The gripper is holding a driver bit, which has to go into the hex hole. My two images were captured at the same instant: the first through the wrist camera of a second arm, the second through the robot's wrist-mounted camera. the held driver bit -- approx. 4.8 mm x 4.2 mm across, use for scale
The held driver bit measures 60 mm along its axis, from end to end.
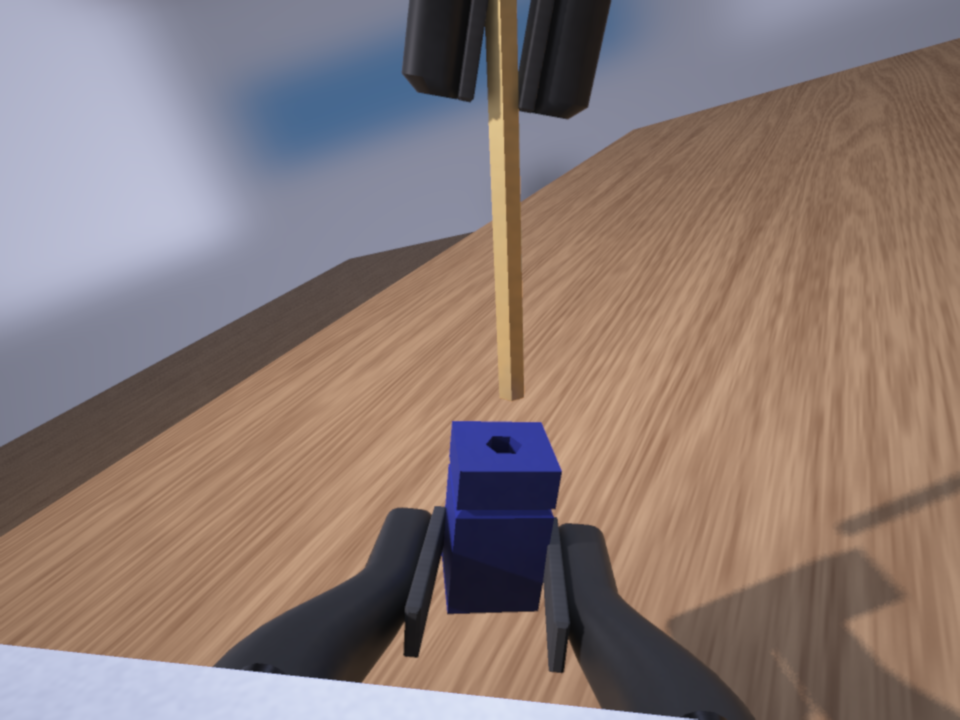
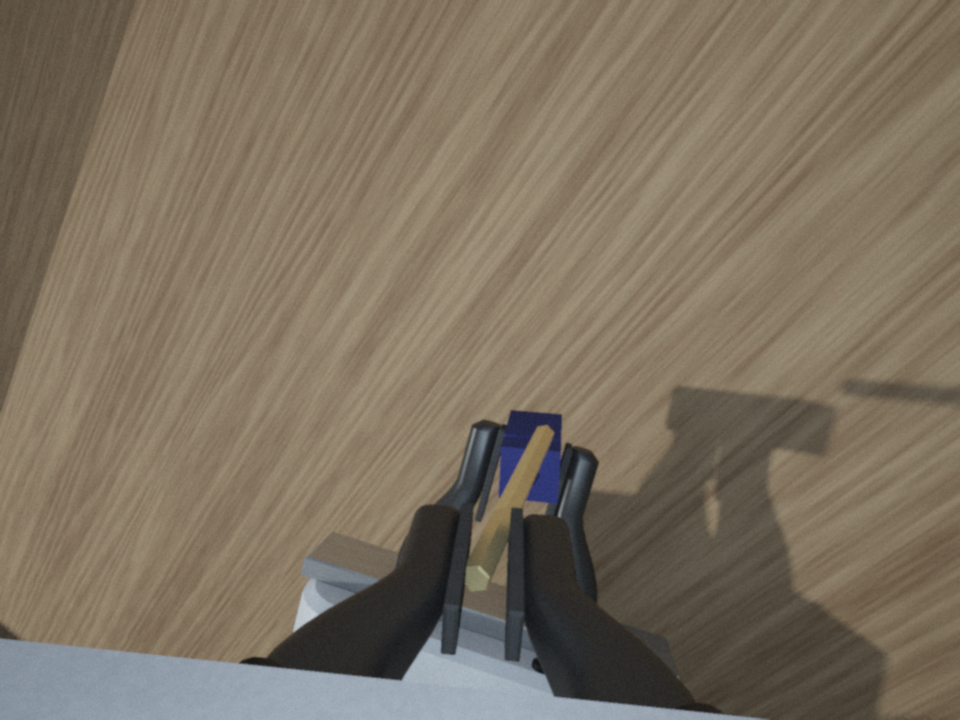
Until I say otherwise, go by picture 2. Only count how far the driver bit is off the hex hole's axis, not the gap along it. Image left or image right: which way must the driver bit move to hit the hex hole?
Image left

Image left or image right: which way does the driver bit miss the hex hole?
Image right

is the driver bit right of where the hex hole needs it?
yes

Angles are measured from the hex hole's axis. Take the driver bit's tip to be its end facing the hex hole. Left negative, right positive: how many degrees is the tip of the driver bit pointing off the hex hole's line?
8°

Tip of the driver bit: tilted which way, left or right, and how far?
8° to the right

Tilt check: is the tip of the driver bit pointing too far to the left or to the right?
right

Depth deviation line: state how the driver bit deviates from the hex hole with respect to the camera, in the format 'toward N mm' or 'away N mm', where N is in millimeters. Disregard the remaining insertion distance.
toward 13 mm

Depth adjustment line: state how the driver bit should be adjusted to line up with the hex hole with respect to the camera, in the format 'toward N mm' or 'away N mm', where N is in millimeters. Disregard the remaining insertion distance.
away 13 mm

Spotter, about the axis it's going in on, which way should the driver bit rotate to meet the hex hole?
Clockwise

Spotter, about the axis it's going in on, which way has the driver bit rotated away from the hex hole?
Counterclockwise
